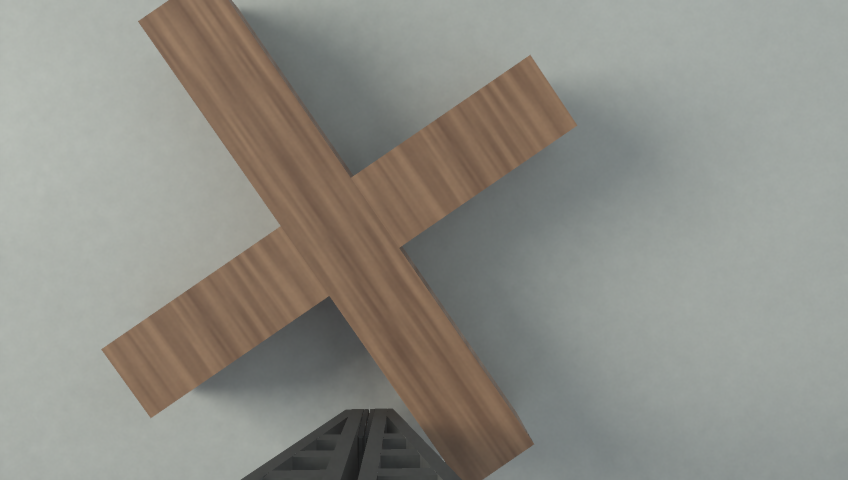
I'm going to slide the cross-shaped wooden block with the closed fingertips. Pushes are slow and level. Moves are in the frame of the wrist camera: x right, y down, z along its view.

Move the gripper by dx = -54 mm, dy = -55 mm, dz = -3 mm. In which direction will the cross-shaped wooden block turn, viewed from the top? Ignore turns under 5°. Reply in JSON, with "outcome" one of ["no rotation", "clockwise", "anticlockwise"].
{"outcome": "clockwise"}

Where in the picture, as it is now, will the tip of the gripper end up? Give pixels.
(142, 209)
